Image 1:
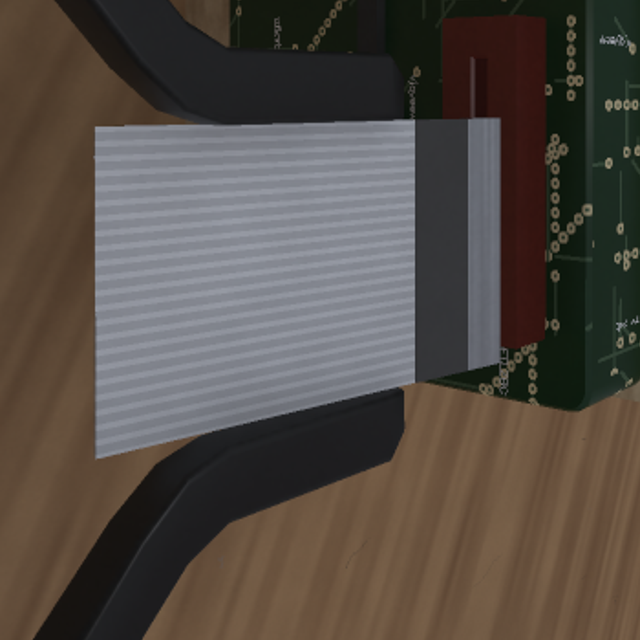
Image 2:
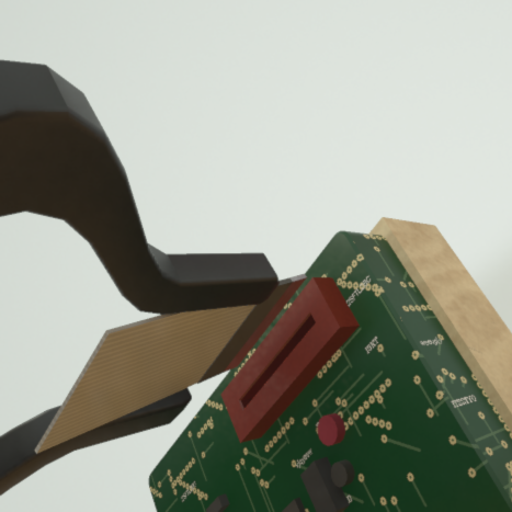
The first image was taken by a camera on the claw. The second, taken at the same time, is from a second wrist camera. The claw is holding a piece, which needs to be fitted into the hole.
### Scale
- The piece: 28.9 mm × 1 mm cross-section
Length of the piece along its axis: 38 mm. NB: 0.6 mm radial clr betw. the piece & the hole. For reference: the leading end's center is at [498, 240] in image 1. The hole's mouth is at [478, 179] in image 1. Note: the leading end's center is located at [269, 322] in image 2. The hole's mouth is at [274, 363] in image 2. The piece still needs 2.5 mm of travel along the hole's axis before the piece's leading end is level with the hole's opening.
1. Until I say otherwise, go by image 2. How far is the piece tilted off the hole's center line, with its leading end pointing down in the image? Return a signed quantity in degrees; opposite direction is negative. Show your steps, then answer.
Leading end at [269, 322]
30 mm back along its center line: [124, 375]
If it were straight, that would be at [101, 332]
The difference has a component of 45.9 px down in the image
At about 6.55 px/mm, that's 45.9 / 6.55 = 7.0 mm
Its tail end leans asin(7.0 / 30) = 13° that way, so its leading end points up in the image
=> -13
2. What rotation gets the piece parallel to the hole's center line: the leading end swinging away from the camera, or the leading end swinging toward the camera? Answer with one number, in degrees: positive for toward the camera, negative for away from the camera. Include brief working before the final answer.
If it were straight, the piece would be seen about 55° from end-on
It's seen about 46° from end-on
Its tail end leans 55 - 46 = 9° toward the camera, so its leading end points away from the camera
=> +9
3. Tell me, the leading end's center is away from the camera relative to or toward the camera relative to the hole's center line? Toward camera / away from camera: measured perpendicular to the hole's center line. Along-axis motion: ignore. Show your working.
Image 2: leading end at [269, 322], hole at [274, 363]
Image 1: leading end at [498, 240], hole at [478, 179]
Let g be the gap along the axis, d the offset away from image 2's camera, and s the offset downward in image 2
s ≈ -8.5 mm
In image 2 it looks 0.5 mm out along the axis: 0.82 g + 0.58 d + 0.03 s = 0.5
In image 1 it looks -1.6 mm out along the axis: 0.72 g - 0.45 d + 0.52 s = -1.6
Solving: g = 2.5 mm, d = -2.2 mm
=> Toward
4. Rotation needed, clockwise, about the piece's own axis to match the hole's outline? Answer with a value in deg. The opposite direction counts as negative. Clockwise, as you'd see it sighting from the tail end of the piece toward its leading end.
0
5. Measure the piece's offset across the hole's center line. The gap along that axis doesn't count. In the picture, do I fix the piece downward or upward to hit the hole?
Fix it downward in the picture.
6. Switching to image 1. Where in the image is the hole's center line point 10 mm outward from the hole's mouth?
[411, 187]
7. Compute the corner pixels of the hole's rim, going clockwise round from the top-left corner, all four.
[472, 58], [485, 58], [484, 302], [472, 300]
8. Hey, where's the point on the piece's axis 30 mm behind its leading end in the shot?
[201, 278]
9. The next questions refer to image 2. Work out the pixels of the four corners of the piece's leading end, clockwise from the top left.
[303, 274], [306, 278], [238, 365], [235, 362]
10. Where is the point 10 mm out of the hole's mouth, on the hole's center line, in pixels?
[229, 369]
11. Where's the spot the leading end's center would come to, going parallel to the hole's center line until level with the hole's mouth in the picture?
[279, 321]
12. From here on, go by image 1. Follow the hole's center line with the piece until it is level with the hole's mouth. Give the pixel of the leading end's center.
[513, 237]
